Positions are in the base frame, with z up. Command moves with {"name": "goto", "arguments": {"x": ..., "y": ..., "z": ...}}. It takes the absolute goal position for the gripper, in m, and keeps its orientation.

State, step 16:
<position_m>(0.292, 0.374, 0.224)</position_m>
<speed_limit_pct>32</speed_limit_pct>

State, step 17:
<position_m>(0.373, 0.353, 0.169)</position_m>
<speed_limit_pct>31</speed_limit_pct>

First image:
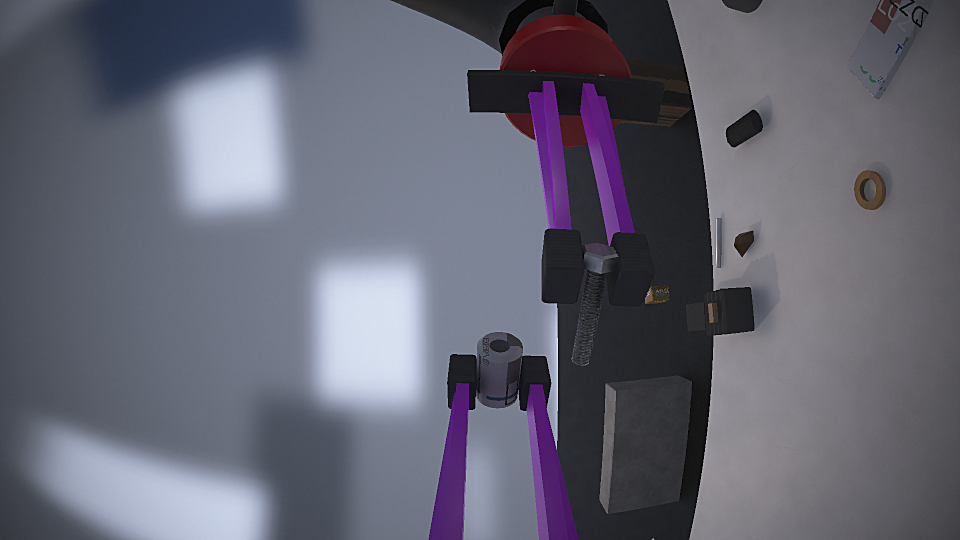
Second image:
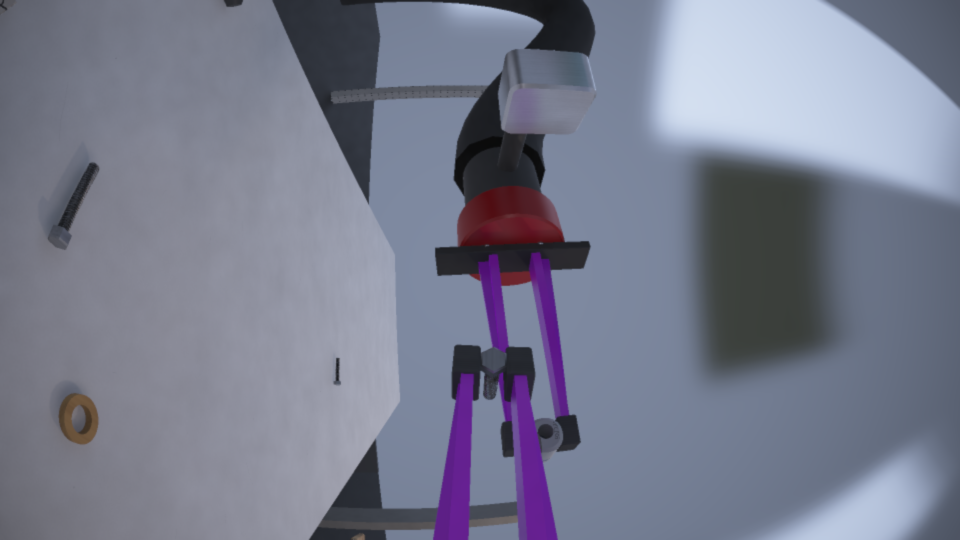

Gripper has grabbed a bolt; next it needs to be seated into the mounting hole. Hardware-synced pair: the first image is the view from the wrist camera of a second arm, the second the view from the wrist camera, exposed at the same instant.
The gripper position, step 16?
(0.292, 0.374, 0.224)
